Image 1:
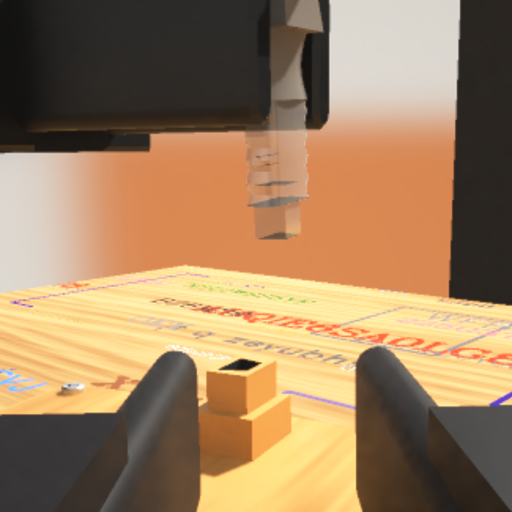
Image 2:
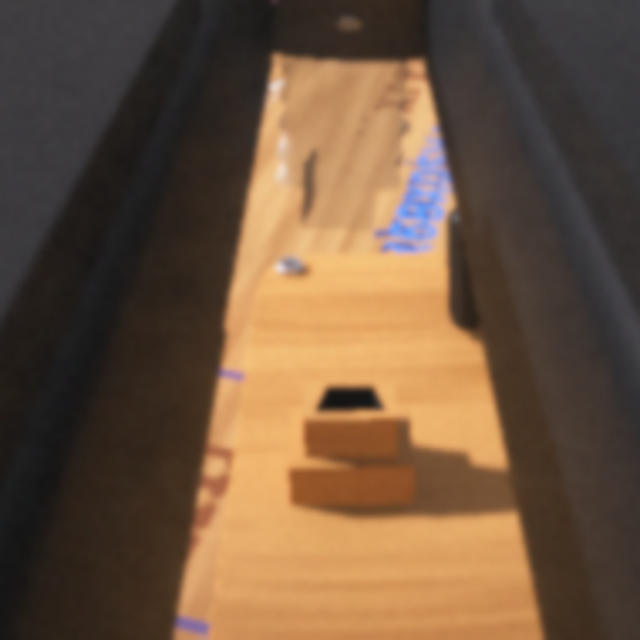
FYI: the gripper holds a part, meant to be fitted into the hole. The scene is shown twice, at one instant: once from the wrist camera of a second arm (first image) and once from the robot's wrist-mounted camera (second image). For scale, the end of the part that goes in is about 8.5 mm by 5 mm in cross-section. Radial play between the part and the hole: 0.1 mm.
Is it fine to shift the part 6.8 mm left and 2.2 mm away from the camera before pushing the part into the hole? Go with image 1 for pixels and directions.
No. Tilt the part's tail end 3° away from the camera, pivoting on its tip. Then make that move, and guide it straight in.
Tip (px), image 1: [280, 236]
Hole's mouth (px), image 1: [242, 365]
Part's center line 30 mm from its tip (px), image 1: [274, 49]
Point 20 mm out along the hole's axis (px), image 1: [240, 252]
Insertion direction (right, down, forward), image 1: [0.01, 0.98, 0.19]
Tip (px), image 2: [337, 219]
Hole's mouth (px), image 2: [350, 398]
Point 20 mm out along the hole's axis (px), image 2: [347, 271]
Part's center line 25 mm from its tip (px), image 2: [347, 27]
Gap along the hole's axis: 23.0 mm
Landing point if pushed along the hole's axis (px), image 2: [341, 365]
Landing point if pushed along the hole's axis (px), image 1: [280, 368]

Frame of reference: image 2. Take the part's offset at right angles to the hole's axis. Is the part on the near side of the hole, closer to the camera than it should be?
No

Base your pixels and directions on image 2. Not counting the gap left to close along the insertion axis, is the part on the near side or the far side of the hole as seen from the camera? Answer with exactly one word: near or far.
far
